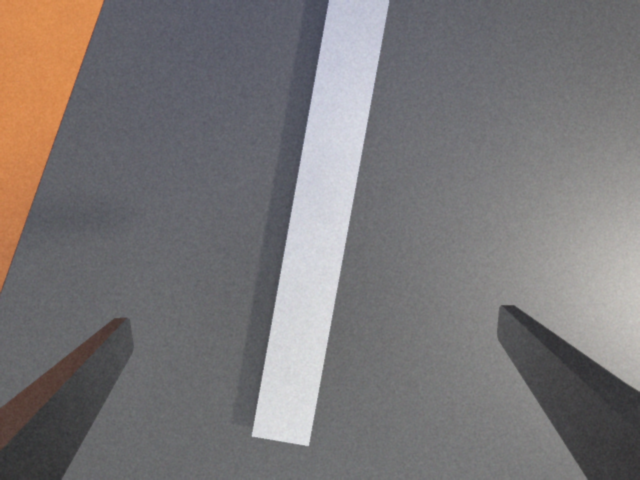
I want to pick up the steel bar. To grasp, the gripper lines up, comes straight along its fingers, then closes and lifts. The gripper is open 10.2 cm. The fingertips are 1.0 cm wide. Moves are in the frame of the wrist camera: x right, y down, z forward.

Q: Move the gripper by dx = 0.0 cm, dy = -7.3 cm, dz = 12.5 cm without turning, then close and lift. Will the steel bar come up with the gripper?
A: No.

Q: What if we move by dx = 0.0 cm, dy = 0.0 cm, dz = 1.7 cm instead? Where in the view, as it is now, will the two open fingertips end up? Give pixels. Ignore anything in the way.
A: [152, 322] and [478, 311]

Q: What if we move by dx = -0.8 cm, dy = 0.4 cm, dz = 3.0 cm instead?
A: [142, 327] and [443, 317]
